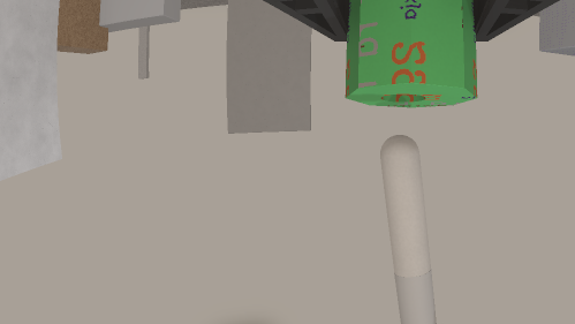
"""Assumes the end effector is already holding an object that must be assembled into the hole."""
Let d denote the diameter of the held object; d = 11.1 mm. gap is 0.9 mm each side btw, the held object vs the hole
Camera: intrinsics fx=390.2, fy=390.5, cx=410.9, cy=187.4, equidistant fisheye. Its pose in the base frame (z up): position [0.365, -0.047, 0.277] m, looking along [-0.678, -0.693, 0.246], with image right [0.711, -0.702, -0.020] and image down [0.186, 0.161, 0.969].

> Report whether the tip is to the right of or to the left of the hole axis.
Left
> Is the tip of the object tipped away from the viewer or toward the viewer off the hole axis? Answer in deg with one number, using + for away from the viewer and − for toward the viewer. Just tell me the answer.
-7.1
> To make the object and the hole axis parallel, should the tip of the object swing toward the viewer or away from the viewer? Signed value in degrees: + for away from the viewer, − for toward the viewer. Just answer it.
7.1
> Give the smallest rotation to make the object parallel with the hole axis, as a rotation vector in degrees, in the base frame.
[-9, 1, 1]
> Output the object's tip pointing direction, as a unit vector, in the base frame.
[-0.14, 0.03, -0.99]
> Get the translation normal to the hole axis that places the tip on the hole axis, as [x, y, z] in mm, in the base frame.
[0.6, -1.5, 0.1]
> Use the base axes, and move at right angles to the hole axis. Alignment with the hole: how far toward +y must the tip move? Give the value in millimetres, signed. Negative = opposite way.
-1.5
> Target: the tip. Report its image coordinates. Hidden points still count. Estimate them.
[397, 135]
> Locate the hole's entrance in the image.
[403, 98]
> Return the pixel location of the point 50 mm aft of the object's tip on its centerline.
[415, 299]
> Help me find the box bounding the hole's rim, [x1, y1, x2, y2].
[380, 94, 425, 102]
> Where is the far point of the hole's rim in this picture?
[403, 102]
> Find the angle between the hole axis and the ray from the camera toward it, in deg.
79.6°
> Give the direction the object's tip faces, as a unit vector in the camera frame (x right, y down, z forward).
[-0.10, -0.98, -0.17]
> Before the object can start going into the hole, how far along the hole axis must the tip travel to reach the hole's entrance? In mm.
10.6 mm
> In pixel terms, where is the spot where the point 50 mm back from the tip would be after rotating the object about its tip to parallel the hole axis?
[398, 308]
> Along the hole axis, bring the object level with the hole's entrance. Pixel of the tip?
[397, 97]
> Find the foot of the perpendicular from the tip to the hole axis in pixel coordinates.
[403, 135]
